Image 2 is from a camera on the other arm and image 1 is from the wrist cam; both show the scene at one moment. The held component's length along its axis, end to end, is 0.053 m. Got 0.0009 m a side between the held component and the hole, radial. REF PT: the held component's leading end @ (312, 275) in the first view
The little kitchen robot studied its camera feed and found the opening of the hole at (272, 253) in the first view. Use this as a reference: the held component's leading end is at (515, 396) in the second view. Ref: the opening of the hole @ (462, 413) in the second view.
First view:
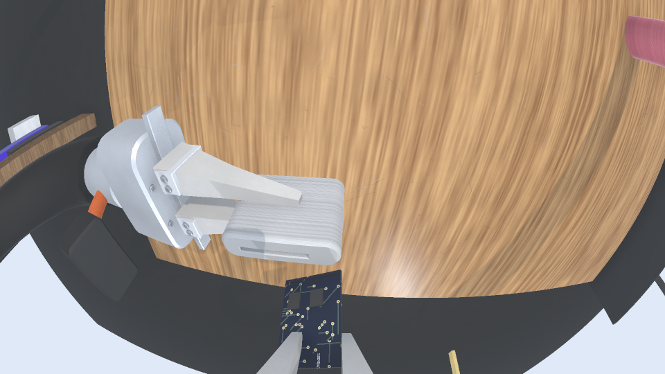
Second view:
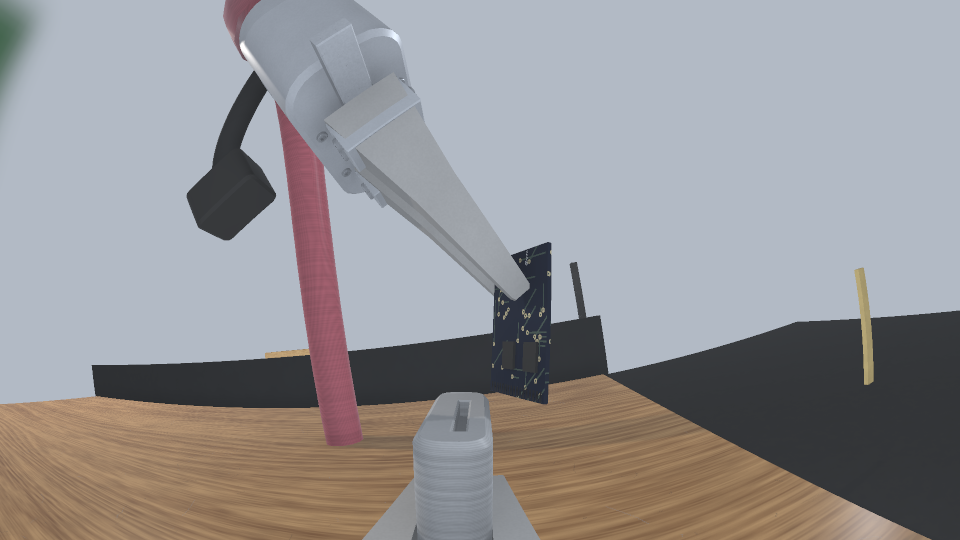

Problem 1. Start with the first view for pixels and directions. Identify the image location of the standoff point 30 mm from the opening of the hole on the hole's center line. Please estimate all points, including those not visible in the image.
(259, 304)
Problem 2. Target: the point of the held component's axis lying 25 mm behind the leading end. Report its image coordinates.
(309, 316)
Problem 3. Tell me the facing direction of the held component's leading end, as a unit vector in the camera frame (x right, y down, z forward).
[0.01, -0.67, 0.74]
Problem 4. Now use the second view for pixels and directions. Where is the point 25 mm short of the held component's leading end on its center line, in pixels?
(518, 328)
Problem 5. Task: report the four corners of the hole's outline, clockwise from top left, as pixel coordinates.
(459, 400), (469, 400), (465, 430), (451, 430)
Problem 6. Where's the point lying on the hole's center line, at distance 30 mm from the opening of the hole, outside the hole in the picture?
(462, 315)
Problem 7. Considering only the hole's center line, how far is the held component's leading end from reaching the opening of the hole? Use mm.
0.7 mm
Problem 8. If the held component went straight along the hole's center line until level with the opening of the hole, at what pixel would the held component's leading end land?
(515, 398)
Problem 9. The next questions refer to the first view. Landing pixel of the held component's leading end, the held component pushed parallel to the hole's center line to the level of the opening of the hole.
(312, 274)
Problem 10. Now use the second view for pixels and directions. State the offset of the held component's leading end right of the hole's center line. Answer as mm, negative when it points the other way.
+17.6
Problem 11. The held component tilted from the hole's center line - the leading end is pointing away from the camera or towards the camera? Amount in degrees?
Towards, 3°
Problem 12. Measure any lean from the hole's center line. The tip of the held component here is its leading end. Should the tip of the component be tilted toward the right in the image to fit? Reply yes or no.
yes
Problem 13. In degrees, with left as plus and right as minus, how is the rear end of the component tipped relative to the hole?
-2°
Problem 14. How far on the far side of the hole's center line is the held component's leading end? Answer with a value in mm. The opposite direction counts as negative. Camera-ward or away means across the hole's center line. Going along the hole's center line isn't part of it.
+21.1
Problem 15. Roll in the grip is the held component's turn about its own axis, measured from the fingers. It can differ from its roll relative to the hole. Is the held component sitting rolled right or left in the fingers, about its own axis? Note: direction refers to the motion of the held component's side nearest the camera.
Right
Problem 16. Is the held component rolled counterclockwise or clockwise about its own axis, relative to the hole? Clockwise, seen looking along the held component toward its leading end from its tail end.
Counterclockwise
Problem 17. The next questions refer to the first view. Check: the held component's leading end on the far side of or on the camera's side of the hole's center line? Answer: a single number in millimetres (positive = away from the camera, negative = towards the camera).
+13.9
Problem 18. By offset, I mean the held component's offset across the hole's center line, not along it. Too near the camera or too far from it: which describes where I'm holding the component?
Too far from it.
